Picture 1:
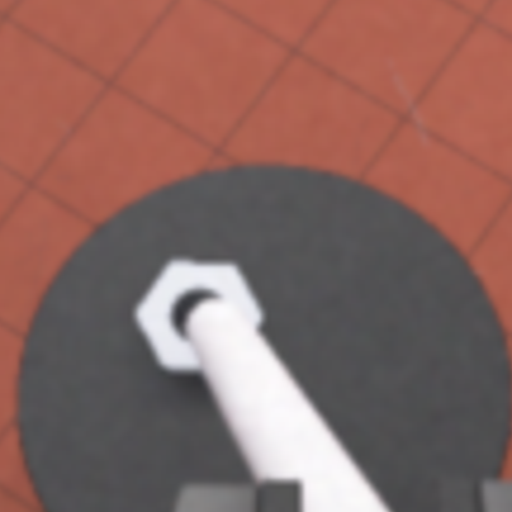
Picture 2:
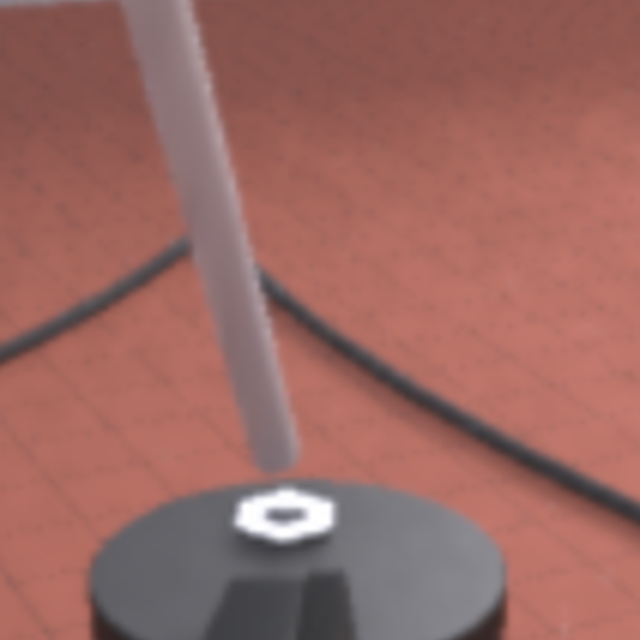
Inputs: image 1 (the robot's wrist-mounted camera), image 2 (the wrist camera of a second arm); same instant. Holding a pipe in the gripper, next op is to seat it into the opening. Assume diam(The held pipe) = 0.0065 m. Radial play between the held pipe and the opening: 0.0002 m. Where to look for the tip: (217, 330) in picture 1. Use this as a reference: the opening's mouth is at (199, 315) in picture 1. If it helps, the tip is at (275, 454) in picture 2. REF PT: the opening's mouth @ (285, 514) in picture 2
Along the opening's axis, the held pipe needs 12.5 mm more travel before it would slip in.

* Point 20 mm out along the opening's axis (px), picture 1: (187, 246)
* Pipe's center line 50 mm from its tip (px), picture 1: (271, 421)
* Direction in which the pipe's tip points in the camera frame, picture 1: [-0.10, -0.22, 0.97]
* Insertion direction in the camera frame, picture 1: [0.04, 0.28, 0.96]
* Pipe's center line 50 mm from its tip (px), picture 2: (206, 193)
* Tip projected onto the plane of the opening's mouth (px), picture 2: (277, 537)
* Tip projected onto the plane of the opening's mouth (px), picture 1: (222, 369)

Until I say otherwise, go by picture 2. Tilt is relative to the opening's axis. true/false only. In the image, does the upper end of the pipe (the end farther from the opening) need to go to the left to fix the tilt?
false

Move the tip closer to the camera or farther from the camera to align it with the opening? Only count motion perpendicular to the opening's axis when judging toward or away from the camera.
Farther

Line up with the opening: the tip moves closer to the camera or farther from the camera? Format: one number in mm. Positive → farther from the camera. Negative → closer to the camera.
7

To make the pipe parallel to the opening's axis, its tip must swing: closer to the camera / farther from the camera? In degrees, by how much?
Closer, 29°

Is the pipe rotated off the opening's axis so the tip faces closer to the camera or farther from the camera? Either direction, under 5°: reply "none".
Farther

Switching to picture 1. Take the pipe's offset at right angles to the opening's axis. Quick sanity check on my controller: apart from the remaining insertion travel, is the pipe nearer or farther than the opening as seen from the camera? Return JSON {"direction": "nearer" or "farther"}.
{"direction": "nearer"}

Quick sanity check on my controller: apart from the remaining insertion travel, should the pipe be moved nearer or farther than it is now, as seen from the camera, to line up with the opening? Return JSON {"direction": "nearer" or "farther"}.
{"direction": "farther"}
